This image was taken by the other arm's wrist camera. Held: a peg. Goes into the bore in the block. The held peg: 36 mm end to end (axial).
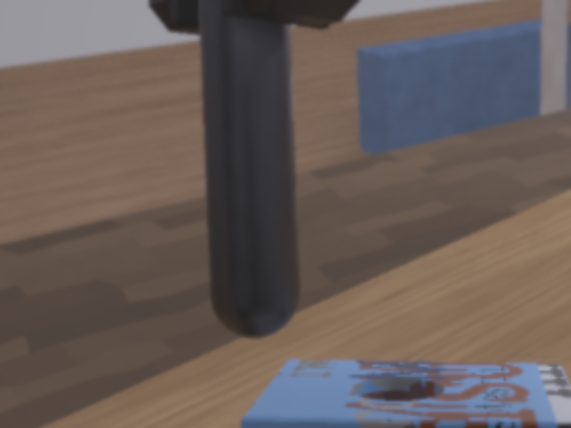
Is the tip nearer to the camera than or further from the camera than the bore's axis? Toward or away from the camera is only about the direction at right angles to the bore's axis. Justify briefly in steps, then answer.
Tip at [257, 336], bore at [397, 388]
Gap along the axis ≈ 3.7 mm
Pushed straight in, it lands at [256, 387]
Its miss has a component of 3.7 px further from the camera
Scale that way ≈ 3.44 px/mm
Offset = 3.7 / 3.44 = 1.1 mm
Answer: Further
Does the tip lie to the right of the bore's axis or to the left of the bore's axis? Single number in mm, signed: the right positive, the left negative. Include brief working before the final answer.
Tip at [257, 336], bore at [397, 388]
Gap along the axis ≈ 3.7 mm
Pushed straight in, it lands at [256, 387]
Its miss has a component of 141.0 px to the left
Scale that way ≈ 13.75 px/mm
Offset = 141.0 / 13.75 = 10.3 mm
Answer: -10.3
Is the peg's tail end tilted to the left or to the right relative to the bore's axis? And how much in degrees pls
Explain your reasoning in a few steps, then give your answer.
Tip at [257, 336]
20 mm back along its center line: [246, 63]
If it were straight, that would be at [260, 64]
The difference has a component of 12.8 px to the left
At about 13.74 px/mm, that's 12.8 / 13.74 = 0.9 mm
Its tail end leans asin(0.9 / 20) = 3° that way, so its tip points to the right
Answer: Left, 3°
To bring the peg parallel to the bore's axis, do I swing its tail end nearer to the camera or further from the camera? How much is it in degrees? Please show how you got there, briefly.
If it were straight, the peg would be seen about 79° from end-on
It's seen about 77° from end-on
Its tail end leans 79 - 77 = 2° nearer to the camera, so its tip points further from the camera
Answer: Further, 2°
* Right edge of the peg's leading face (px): [277, 335]
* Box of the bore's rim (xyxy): [350, 377, 444, 401]
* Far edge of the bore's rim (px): [394, 377]
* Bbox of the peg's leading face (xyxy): [236, 332, 277, 341]
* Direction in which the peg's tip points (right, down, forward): [0.04, 1.00, 0.00]
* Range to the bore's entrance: 7.4 cm
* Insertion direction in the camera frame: [-0.01, 1.00, -0.03]
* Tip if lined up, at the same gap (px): [398, 338]
